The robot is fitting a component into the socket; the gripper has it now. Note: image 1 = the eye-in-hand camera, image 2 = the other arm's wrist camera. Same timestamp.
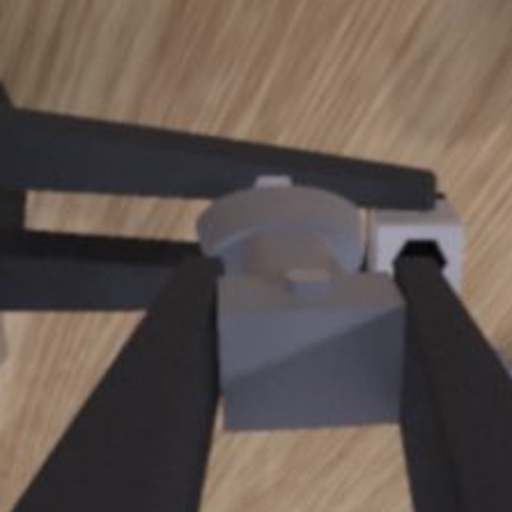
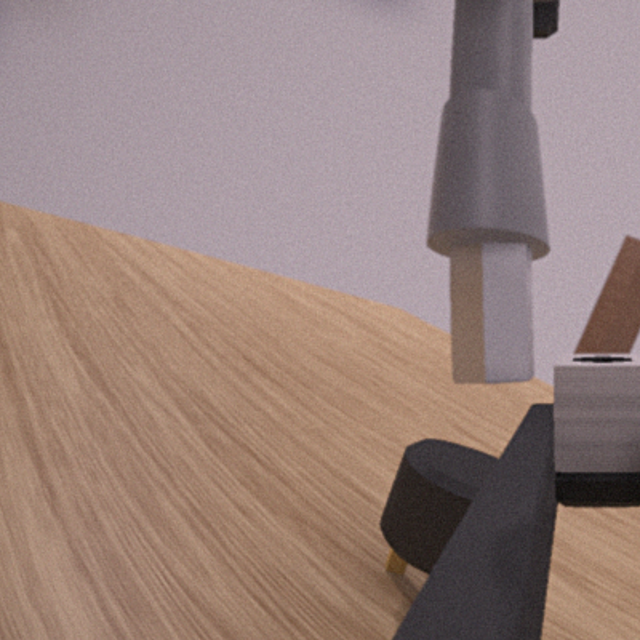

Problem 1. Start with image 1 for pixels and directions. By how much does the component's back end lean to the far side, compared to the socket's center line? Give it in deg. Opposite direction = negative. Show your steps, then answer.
Tip at [273, 200]
50 mm back along its center line: [297, 305]
If it were straight, that would be at [269, 314]
The difference has a component of 2.1 px to the near side
At about 6.96 px/mm, that's 2.1 / 6.96 = 0.3 mm
Its back end leans asin(0.3 / 50) = 0° that way
=> 0

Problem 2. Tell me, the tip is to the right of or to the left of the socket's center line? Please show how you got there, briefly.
Tip at [273, 200], socket at [419, 263]
Gap along the axis ≈ 0.5 mm
Pushed straight in, it lands at [273, 199]
Its miss has a component of 129.3 px left
Scale that way ≈ 5.23 px/mm
Offset = 129.3 / 5.23 = 24.7 mm
=> Left

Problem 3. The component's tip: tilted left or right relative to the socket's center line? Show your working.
Tip at [273, 200]
50 mm back along its center line: [297, 305]
If it were straight, that would be at [269, 314]
The difference has a component of 29.5 px right
At about 7.62 px/mm, that's 29.5 / 7.62 = 3.9 mm
Its back end leans asin(3.9 / 50) = 4° that way, so its tip points left
=> Left

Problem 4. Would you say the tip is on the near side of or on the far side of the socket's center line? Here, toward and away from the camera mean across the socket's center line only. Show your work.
Image 1: tip at [273, 200], socket at [419, 263]
Image 2: tip at [494, 381], socket at [602, 359]
Let g be the gap along the axis, d the offset away from image 1's camera, and s the offset to the right in image 1
s ≈ -24.7 mm
In image 1 it looks -21.4 mm out along the axis: 0.4 g + 0.9 d + 0.17 s = -21.4
In image 2 it looks -2.6 mm out along the axis: 0.99 g + 0.02 d + 0.11 s = -2.6
Solving: g = 0.5 mm, d = -19.3 mm
=> Near side

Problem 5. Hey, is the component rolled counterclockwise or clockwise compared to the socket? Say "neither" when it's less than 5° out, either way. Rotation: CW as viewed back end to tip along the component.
neither
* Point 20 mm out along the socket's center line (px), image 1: [437, 305]
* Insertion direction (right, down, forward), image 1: [-0.01, -0.31, 0.95]
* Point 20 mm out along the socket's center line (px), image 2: [602, 241]
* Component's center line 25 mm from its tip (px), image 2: [491, 180]
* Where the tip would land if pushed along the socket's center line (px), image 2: [494, 385]

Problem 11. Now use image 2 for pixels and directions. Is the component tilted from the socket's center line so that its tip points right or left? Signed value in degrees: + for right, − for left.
1
